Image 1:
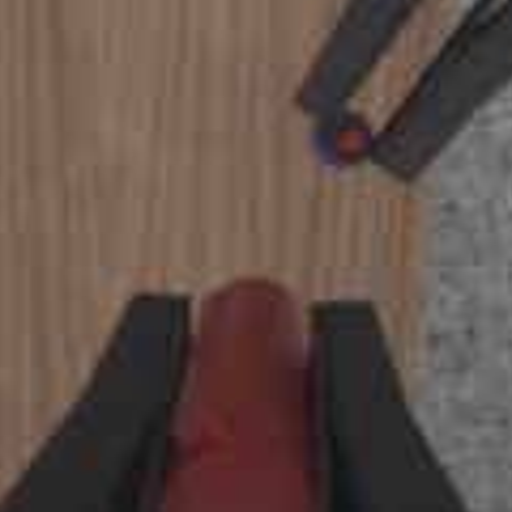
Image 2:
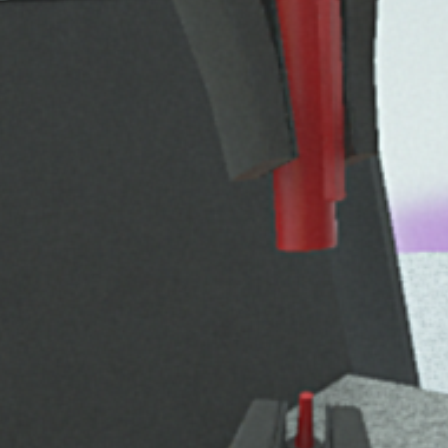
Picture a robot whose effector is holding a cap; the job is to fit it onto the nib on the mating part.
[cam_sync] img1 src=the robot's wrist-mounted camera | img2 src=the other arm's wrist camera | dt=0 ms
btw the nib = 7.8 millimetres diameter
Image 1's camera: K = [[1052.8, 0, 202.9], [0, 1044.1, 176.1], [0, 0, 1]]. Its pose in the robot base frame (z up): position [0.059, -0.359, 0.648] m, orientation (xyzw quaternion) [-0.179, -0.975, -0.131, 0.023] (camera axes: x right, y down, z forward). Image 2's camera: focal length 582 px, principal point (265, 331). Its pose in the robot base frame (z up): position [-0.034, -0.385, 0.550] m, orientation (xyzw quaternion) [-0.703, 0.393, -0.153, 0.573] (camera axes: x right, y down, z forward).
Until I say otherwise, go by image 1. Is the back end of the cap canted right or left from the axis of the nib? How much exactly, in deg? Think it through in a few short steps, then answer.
Leading end at (254, 323)
30 mm back along its center line: (244, 428)
If it were straight, that would be at (244, 380)
The difference has a component of 0.2 px left
At about 10.58 px/mm, that's 0.2 / 10.58 = 0.0 mm
Its back end leans asin(0.0 / 30) = 0° that way
=> 0°

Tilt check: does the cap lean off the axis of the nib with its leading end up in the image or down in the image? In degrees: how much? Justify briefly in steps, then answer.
Leading end at (254, 323)
30 mm back along its center line: (244, 428)
If it were straight, that would be at (244, 380)
The difference has a component of 48.8 px down in the image
At about 10.39 px/mm, that's 48.8 / 10.39 = 4.7 mm
Its back end leans asin(4.7 / 30) = 9° that way, so its leading end points up in the image
=> 9° up

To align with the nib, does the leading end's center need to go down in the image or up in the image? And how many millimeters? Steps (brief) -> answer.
Leading end at (254, 323), nib at (355, 139)
Gap along the axis ≈ 21.0 mm
Pushed straight on, it lands at (258, 297)
Its miss has a component of 158.1 px down in the image
Scale that way ≈ 6.99 px/mm
Offset = 158.1 / 6.99 = 22.6 mm
=> 22.6 mm up
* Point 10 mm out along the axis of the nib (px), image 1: (360, 140)
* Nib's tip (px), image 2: (306, 395)
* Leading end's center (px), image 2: (306, 246)
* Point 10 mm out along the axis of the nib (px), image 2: (308, 346)
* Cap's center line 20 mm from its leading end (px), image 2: (302, 147)
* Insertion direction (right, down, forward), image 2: [-0.01, 0.92, 0.40]
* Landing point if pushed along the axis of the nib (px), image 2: (303, 337)
